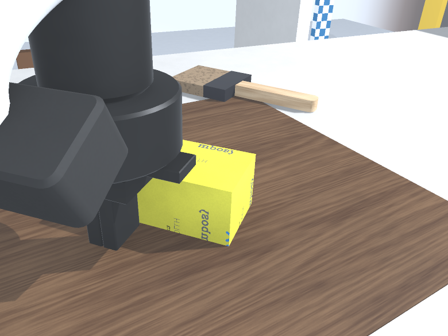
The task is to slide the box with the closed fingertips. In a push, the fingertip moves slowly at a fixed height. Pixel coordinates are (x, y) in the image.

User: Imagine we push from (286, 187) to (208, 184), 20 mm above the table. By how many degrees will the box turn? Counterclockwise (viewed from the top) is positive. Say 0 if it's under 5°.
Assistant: 0
